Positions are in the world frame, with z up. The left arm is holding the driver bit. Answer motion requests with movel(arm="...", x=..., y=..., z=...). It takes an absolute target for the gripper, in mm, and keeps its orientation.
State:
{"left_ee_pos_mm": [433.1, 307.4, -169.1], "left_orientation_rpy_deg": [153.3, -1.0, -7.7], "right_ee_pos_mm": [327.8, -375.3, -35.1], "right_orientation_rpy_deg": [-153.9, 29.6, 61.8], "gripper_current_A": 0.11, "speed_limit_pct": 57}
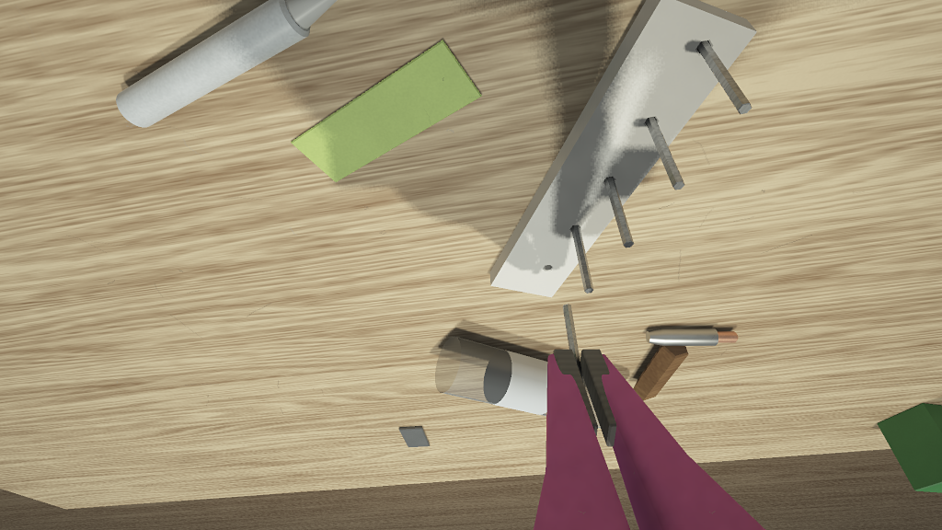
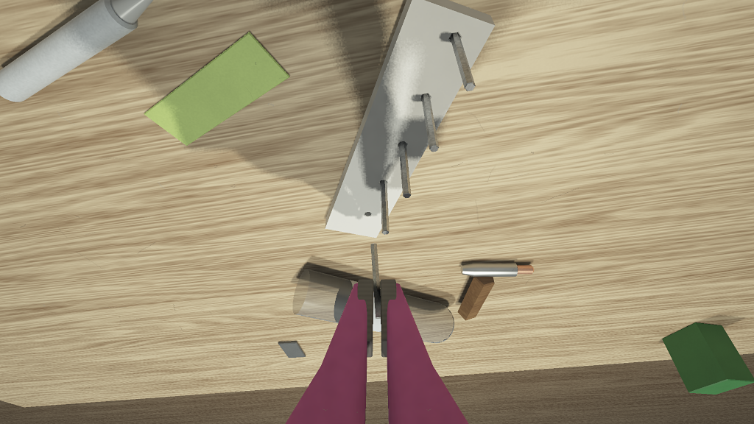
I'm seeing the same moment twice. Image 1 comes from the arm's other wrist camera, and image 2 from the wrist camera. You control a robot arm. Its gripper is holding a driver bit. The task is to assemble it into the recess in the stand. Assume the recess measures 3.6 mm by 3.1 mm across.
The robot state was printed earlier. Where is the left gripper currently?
[433.1, 307.4, -169.1]
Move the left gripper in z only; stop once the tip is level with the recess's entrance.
movel(arm="left", x=433.1, y=307.4, z=-193.6)
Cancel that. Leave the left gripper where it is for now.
movel(arm="left", x=433.1, y=307.4, z=-169.1)
